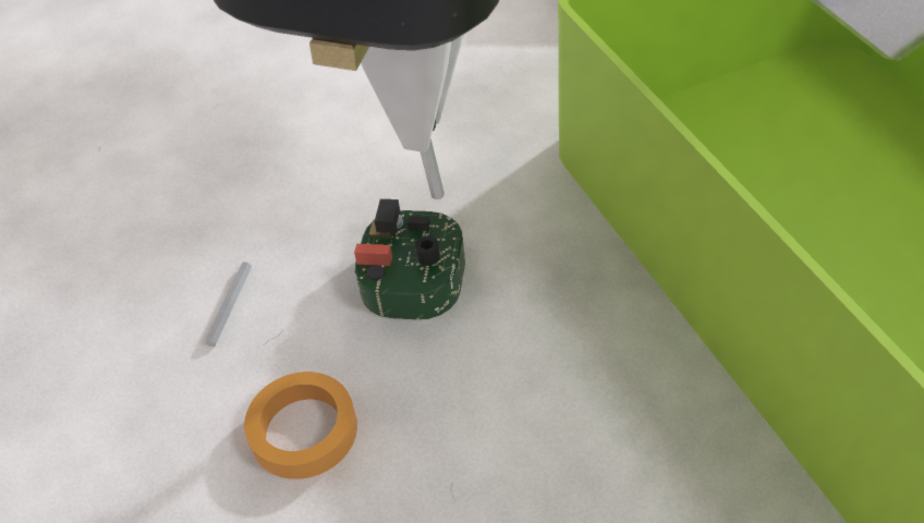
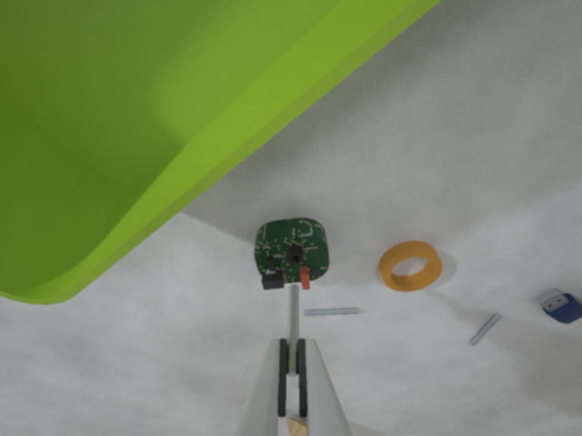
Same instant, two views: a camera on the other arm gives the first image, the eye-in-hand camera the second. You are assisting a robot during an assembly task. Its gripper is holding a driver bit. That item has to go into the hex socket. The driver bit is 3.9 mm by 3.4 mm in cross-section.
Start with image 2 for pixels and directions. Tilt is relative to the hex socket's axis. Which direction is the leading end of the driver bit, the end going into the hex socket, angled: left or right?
right

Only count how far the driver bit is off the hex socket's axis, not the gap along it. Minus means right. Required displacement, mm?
-0.8 mm

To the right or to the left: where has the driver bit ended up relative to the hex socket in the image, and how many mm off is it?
To the left, 0.8 mm

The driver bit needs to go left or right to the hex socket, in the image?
Right

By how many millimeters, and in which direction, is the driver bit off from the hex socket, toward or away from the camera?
5.4 mm toward the camera

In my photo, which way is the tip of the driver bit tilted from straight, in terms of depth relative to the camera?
Toward the camera

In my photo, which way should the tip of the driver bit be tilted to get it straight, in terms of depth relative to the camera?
Away from the camera
